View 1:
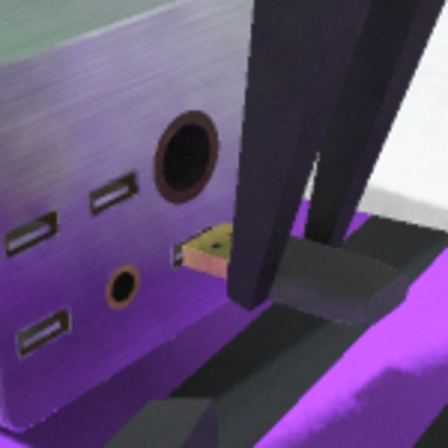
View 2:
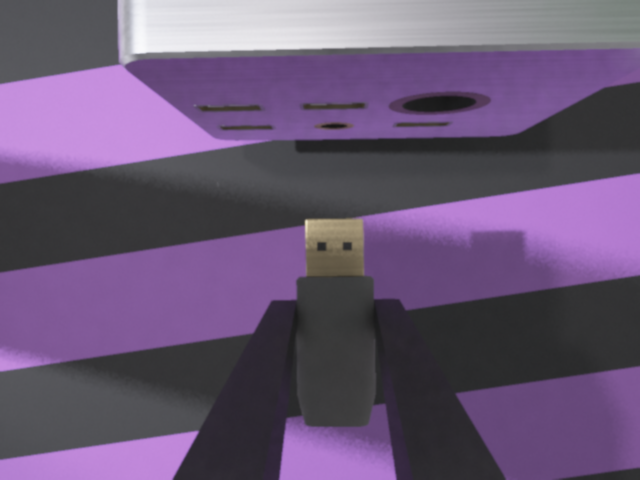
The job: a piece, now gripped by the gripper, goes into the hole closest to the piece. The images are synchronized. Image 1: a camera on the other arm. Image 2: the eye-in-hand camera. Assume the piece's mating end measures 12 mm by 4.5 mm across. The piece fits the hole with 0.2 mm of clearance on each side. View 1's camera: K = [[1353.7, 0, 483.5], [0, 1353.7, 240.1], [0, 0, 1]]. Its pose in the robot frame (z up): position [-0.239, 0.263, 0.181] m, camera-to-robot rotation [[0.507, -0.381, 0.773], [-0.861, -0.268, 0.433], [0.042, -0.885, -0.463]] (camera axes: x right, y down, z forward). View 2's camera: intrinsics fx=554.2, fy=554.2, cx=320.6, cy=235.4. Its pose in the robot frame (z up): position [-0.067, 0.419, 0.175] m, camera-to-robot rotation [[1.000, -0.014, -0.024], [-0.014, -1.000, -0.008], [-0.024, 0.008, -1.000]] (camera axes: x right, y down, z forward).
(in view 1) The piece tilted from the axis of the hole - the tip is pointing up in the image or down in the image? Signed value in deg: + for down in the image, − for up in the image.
2
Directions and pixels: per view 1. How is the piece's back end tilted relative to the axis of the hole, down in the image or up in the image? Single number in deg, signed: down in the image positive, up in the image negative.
-2
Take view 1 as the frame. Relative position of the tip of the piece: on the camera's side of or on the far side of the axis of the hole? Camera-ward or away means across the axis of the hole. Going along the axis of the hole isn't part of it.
Far side
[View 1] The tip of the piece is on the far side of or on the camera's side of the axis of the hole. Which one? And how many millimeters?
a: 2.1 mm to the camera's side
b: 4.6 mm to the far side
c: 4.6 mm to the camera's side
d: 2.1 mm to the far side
d
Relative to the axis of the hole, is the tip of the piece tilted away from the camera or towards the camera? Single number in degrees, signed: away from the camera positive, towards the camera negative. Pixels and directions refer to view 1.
1
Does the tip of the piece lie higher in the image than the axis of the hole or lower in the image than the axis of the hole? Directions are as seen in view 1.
Lower
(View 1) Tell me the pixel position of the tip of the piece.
(203, 243)
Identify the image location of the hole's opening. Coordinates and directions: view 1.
(114, 193)
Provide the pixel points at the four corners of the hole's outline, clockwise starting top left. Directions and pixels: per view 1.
(89, 193), (135, 171), (137, 193), (92, 216)
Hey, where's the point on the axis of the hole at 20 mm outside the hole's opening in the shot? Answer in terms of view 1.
(191, 219)
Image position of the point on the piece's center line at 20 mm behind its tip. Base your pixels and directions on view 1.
(287, 269)
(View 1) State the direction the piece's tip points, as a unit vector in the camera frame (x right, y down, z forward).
[-0.86, -0.23, 0.45]
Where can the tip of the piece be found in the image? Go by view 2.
(334, 219)
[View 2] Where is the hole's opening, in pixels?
(333, 106)
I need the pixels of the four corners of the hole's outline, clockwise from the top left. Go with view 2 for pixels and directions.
(302, 104), (365, 102), (364, 108), (303, 109)
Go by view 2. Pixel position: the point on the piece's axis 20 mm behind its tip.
(335, 314)
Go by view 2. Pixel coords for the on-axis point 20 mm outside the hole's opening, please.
(335, 204)
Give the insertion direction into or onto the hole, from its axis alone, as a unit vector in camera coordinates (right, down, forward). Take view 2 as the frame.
[-0.01, -1.00, -0.01]
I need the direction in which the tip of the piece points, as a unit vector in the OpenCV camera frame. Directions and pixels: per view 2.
[-0.01, -1.00, 0.03]
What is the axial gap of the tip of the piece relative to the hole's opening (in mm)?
22.9
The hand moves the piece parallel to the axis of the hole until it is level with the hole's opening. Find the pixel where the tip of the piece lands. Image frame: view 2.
(332, 110)
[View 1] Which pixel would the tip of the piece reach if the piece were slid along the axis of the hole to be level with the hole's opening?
(114, 212)
